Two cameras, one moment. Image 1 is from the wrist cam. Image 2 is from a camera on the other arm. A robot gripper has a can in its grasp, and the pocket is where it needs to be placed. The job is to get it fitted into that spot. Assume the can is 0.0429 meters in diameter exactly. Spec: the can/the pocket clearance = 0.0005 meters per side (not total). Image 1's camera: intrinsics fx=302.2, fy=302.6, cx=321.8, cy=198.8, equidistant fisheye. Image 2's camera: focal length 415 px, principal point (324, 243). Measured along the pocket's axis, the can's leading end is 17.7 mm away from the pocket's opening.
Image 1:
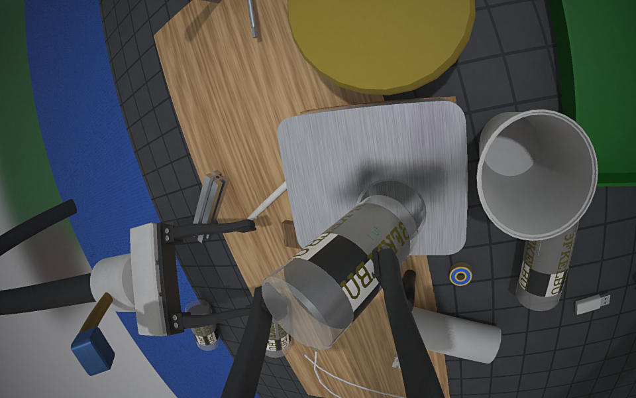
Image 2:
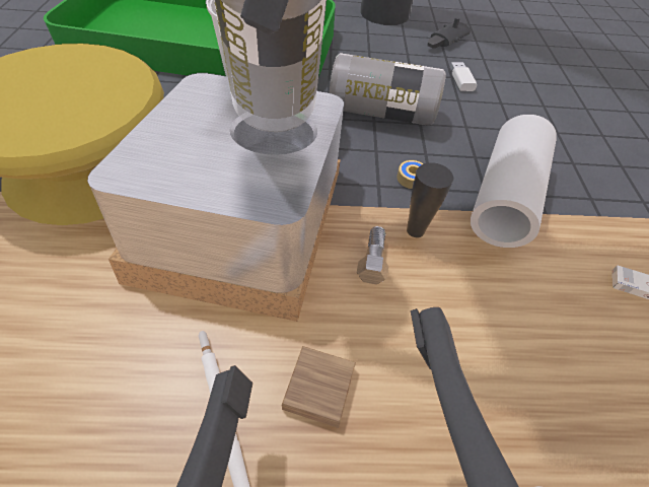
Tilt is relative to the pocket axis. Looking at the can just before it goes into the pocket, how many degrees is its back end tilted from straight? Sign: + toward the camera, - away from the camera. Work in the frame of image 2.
+23°

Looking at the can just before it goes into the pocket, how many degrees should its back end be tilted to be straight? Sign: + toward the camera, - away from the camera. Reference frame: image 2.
-23°

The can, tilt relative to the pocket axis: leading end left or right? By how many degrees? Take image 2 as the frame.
1° right

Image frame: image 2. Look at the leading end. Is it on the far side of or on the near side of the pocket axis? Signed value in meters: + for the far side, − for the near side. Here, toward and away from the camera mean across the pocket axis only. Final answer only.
0.0000
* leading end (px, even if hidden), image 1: (387, 225)
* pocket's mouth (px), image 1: (390, 213)
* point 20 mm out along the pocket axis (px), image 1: (387, 226)
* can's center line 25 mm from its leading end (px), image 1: (366, 247)
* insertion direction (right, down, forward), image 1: [0.31, -0.36, 0.88]
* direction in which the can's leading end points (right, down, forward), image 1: [0.63, -0.43, 0.64]
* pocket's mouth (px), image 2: (274, 129)
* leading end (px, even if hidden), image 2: (274, 99)
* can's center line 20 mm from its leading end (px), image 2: (273, 71)
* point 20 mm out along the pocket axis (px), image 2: (273, 95)
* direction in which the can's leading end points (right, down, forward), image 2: [-0.09, 0.34, 0.94]
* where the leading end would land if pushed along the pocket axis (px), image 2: (274, 129)
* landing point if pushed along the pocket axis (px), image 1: (390, 213)

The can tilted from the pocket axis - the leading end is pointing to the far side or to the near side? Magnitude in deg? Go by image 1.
13° to the near side

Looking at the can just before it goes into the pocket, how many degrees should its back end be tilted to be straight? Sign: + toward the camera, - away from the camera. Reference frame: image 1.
+13°
